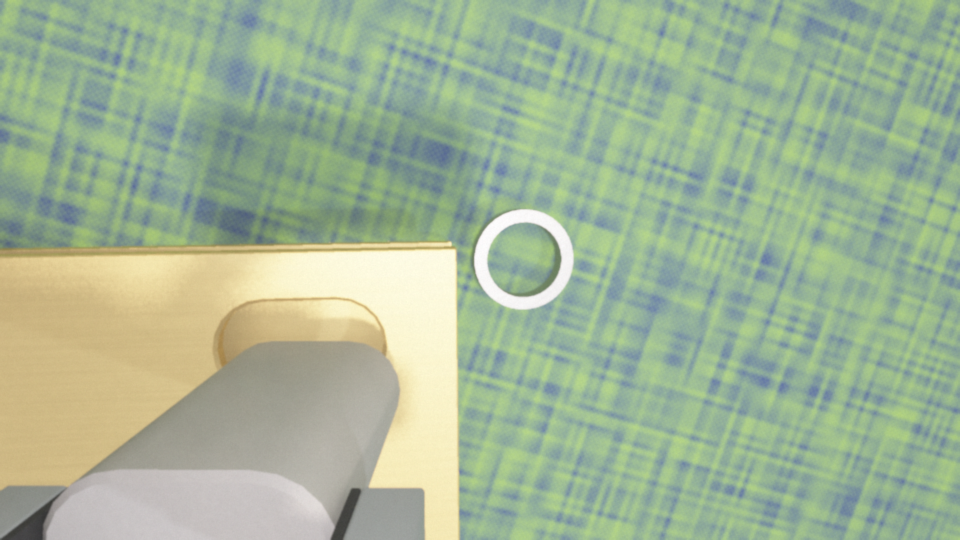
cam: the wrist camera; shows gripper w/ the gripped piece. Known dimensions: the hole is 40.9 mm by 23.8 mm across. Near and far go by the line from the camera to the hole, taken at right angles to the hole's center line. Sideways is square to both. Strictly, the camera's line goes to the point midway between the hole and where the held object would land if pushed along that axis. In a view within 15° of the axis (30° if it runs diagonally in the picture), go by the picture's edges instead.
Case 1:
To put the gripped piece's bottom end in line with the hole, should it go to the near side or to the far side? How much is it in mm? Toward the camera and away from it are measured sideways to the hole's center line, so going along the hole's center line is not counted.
Near side, 4.1 mm
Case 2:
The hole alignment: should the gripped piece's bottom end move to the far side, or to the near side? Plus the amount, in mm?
Near side, 4.1 mm
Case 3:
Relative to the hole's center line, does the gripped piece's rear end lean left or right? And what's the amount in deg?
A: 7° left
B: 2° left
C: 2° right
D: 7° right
A
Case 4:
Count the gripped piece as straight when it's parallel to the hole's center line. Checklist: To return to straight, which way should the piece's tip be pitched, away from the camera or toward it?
The tip should be pitched 5° away from the camera.
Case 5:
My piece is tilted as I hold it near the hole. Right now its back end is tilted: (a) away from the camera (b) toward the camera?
a
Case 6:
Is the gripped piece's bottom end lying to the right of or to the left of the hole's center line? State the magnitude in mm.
Right, 6.8 mm
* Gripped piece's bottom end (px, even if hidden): [314, 388]
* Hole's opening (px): [301, 348]
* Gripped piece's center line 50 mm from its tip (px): [236, 490]
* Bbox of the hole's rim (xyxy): [217, 300, 382, 395]
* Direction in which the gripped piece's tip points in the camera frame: [0.01, -0.16, 0.99]
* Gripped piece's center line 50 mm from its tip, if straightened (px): [279, 482]
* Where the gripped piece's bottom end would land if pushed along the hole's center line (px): [320, 373]
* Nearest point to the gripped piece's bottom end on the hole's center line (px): [294, 361]
